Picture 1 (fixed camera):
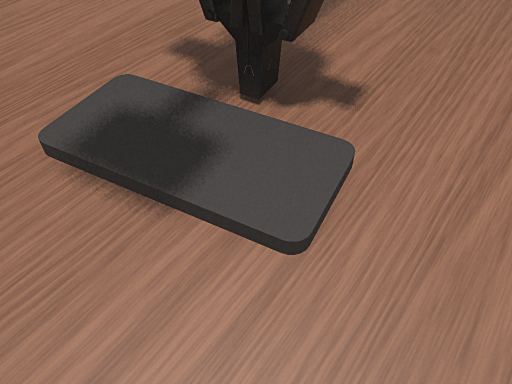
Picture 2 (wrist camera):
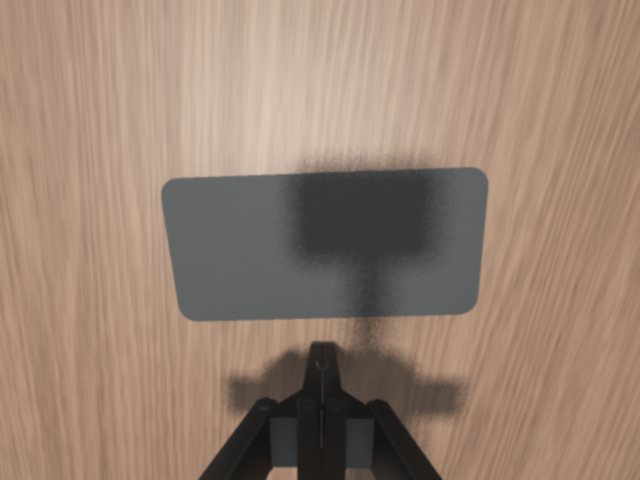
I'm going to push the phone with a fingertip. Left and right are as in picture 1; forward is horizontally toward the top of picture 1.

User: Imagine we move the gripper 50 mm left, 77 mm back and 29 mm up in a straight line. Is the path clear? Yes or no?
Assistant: Yes
